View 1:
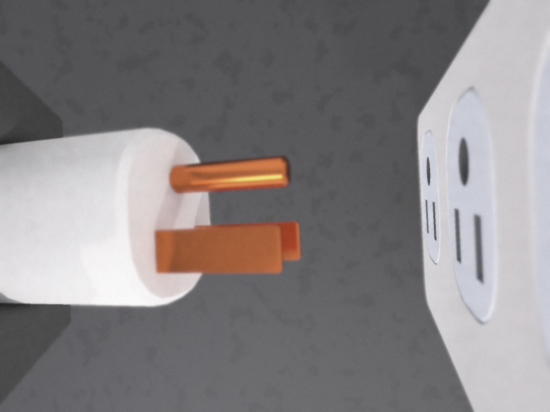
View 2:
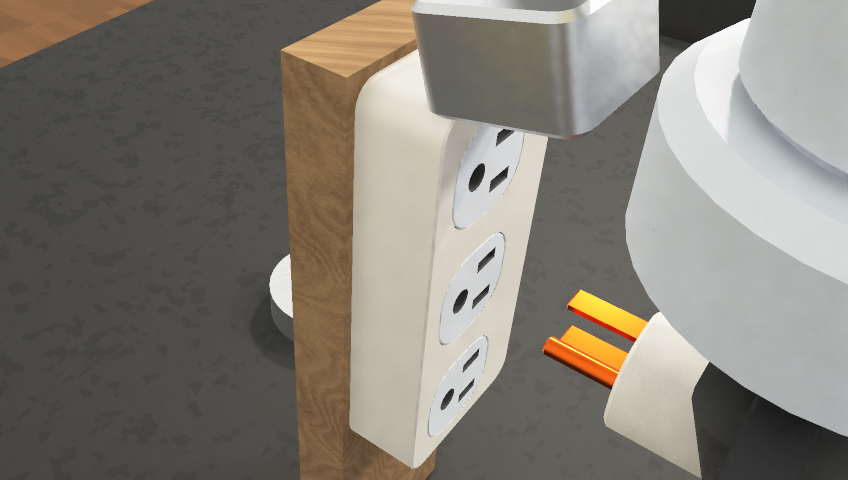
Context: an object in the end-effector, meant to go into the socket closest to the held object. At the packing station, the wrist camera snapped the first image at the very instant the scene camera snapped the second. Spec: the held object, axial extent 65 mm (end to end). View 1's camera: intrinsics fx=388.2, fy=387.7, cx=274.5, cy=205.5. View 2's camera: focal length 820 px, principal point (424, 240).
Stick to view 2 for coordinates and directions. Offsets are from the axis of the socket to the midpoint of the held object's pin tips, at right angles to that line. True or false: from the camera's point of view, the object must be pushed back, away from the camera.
True
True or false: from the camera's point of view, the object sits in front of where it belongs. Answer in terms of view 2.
True
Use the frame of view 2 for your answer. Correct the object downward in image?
Yes
